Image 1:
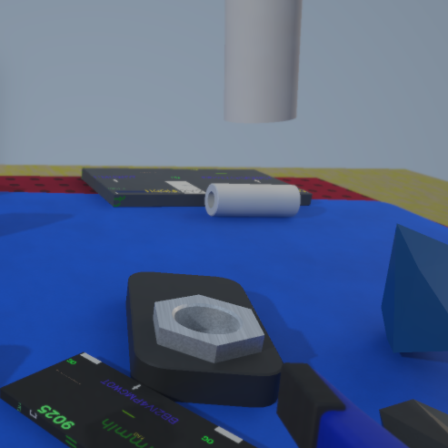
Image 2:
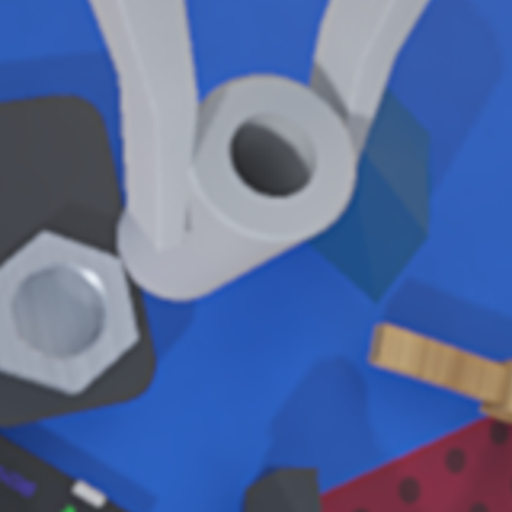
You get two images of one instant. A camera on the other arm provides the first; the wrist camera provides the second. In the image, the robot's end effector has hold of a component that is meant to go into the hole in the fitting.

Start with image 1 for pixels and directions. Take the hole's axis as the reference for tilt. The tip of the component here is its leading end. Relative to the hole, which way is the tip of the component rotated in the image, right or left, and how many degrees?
Right, 8 degrees

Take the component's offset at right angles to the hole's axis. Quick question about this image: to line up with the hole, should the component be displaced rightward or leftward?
It should be displaced leftward.

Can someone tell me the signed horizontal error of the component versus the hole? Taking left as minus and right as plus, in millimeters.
+7.4 mm

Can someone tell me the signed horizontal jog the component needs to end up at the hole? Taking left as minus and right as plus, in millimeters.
-7.4 mm

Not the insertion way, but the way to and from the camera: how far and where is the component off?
4.5 mm too far from the camera
